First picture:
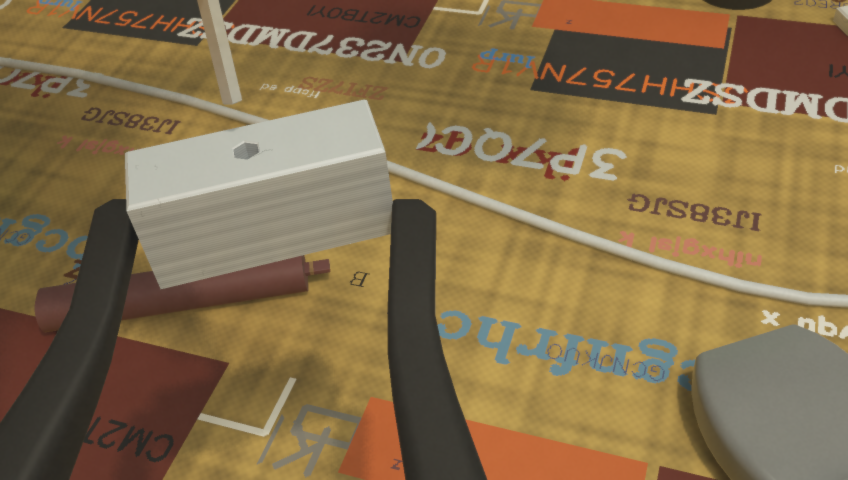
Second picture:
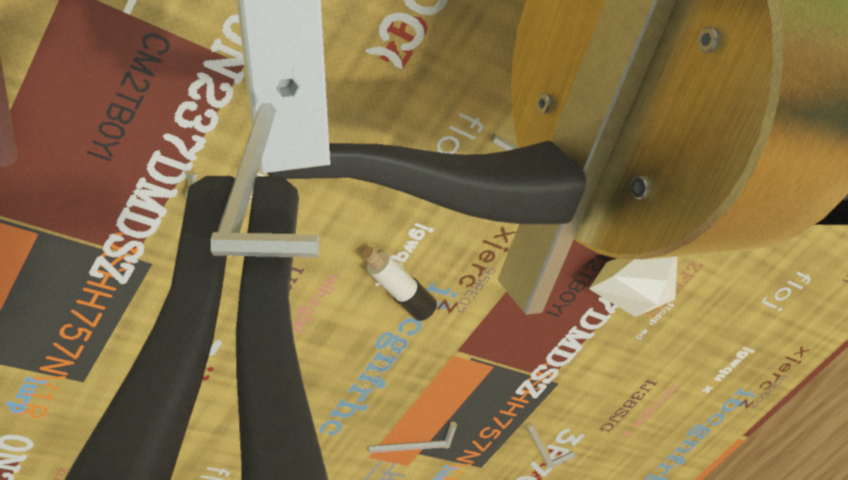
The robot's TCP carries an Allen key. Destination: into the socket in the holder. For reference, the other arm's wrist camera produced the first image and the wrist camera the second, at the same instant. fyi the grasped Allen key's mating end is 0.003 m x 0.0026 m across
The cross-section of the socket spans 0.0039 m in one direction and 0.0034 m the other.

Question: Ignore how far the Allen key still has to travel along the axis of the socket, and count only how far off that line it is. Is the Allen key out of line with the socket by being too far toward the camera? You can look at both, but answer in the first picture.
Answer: No
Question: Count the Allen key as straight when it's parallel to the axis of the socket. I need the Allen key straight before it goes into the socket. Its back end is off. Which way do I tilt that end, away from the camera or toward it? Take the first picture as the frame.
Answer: Toward the camera.
